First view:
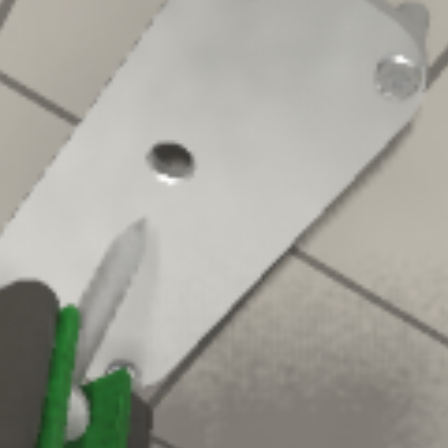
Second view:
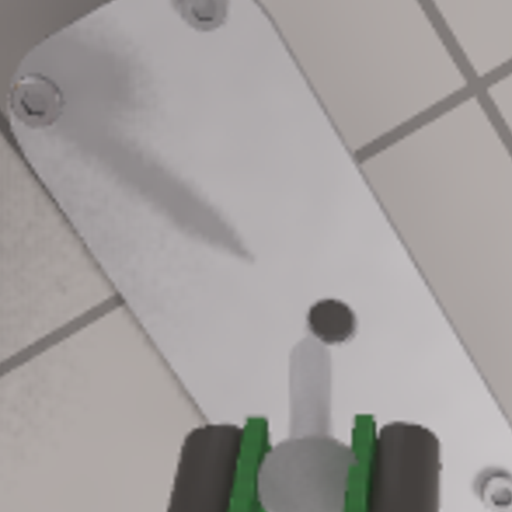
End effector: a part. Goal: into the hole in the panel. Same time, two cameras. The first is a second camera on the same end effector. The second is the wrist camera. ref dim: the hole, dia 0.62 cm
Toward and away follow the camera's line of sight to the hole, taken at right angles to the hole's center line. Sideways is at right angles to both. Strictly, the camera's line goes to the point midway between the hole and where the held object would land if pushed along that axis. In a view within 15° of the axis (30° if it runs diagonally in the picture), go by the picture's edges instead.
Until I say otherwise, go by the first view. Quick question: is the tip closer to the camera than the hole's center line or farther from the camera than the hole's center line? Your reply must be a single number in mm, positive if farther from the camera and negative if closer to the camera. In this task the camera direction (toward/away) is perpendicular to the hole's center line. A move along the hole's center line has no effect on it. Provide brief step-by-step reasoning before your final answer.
The first view: tip at [144, 218], hole at [170, 162]
The second view: tip at [310, 334], hole at [330, 323]
Let g be the gap along the axis, d the offset away from the first view's camera, and s the offset to the right in the first view
s ≈ -0.5 mm
In the first view it looks 8.5 mm out along the axis: 0.62 g + 0.78 d = 8.5
In the second view it looks 1.7 mm out along the axis: 0.4 g - 0.57 d + 0.72 s = 1.7
Solving: g = 9.7 mm, d = 3.2 mm
=> 3.2
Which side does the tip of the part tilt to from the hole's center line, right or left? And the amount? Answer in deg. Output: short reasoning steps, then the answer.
Tip at [144, 218]
20 mm back along its center line: [98, 305]
If it were straight, that would be at [106, 312]
The difference has a component of 9.9 px left
At about 7.84 px/mm, that's 9.9 / 7.84 = 1.3 mm
Its back end leans asin(1.3 / 20) = 4° that way, so its tip points right
=> 4° right
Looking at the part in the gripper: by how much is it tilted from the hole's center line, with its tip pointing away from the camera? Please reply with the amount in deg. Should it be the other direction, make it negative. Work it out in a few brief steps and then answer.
Tip at [144, 218]
20 mm back along its center line: [98, 305]
If it were straight, that would be at [106, 312]
The difference has a component of 3.4 px closer to the camera
At about 5.5 px/mm, that's 3.4 / 5.5 = 0.6 mm
Its back end leans asin(0.6 / 20) = 2° that way, so its tip points farther from the camera
=> 2
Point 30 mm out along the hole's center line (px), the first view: [116, 299]
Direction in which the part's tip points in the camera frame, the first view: [0.24, -0.65, 0.72]
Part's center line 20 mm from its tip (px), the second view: [311, 401]
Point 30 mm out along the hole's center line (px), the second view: [315, 427]
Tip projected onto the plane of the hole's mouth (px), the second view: [315, 304]
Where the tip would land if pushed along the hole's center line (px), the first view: [161, 177]
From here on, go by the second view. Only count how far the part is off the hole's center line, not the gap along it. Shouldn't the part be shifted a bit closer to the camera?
No
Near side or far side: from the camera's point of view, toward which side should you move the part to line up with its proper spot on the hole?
Far side
